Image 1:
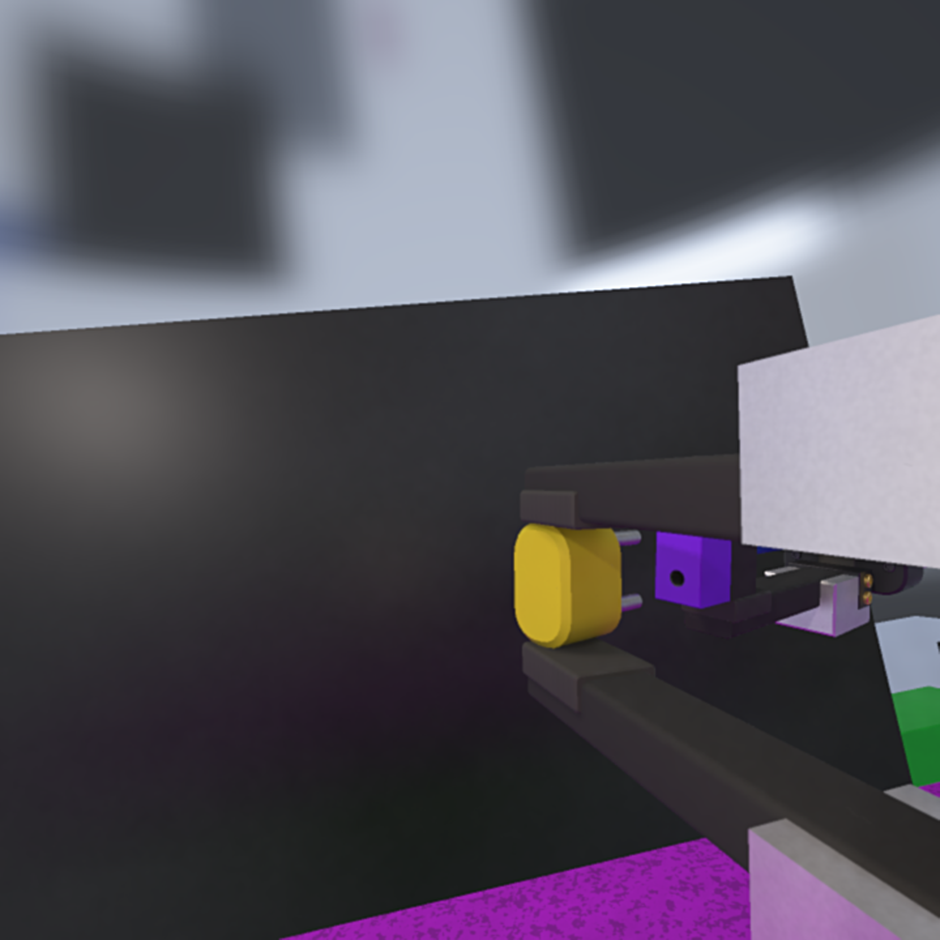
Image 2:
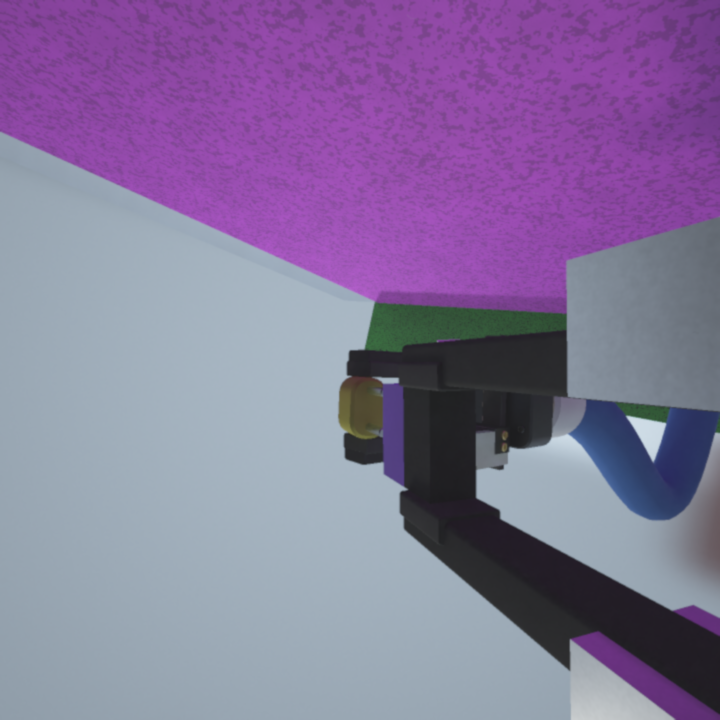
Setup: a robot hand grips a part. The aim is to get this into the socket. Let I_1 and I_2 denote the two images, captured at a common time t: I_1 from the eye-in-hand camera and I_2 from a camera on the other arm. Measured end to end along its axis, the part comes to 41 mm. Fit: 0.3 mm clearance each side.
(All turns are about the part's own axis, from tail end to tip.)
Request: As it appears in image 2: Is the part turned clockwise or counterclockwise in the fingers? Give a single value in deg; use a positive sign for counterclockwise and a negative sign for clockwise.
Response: 0

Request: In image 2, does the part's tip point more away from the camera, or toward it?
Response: toward
